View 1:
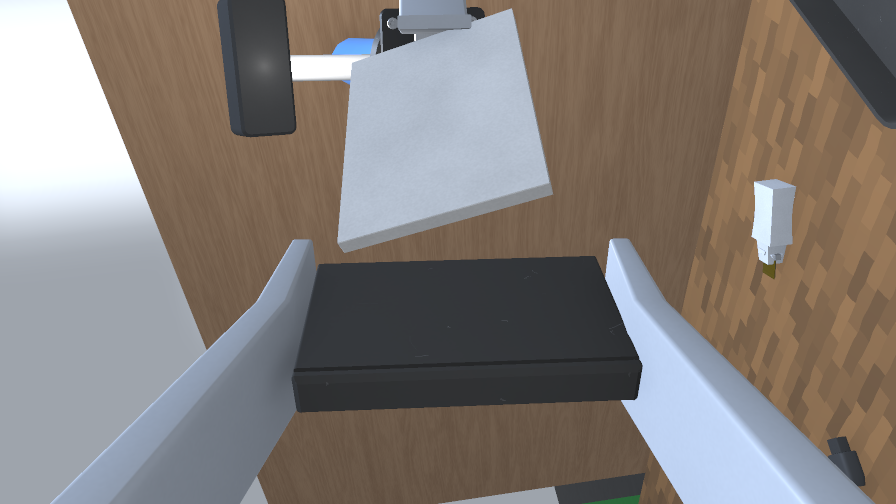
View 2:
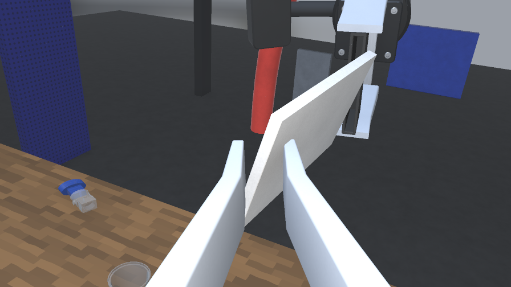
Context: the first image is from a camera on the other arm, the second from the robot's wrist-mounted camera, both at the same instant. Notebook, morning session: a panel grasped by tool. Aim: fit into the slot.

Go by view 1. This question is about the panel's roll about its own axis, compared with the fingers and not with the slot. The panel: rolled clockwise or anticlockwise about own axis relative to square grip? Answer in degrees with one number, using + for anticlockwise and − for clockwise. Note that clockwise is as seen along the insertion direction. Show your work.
Across its leading end, its midline runs from (340, 248) to (551, 189)
Square in the fingers, that would run from (330, 222) to (553, 216)
So it's rolled about 20° clockwise
=> -20
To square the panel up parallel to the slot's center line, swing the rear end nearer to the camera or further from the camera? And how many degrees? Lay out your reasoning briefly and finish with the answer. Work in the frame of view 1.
Leading end at (442, 219)
50 mm back along its center line: (435, 100)
If it were straight, that would be at (437, 144)
The difference has a component of 47.3 px nearer to the camera
At about 3.16 px/mm, that's 47.3 / 3.16 = 15.0 mm
Its rear end leans asin(15.0 / 50) = 17° that way, so its leading end points further from the camera
=> 17° further
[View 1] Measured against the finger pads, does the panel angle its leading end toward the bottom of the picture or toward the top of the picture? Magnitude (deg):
34° down
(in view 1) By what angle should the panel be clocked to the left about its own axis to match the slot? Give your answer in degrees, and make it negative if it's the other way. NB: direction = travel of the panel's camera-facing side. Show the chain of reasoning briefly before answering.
Across its leading end, its midline runs from (340, 248) to (551, 189)
Matched to the slot, that would run from (330, 223) to (553, 216)
So it's rolled about 20° to the left
=> -20
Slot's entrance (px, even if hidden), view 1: (458, 275)
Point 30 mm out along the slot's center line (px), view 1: (452, 212)
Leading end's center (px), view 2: (348, 101)
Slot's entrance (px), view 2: (353, 87)
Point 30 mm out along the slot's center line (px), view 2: (347, 108)
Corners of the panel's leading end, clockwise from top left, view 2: (369, 50), (377, 54), (331, 144), (324, 140)
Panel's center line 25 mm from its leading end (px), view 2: (326, 119)
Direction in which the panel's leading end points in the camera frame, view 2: [0.56, -0.41, 0.72]
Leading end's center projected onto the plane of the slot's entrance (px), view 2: (353, 82)
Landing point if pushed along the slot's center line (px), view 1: (446, 276)
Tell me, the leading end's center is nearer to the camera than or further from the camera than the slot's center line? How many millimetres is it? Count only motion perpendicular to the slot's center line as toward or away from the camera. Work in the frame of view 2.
2.5 mm nearer
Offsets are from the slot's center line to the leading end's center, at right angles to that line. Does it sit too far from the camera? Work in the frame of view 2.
No.
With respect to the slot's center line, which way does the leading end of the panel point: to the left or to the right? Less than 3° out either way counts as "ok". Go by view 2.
Right
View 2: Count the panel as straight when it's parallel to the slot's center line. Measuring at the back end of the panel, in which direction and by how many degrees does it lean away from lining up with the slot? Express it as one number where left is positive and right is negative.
+17°
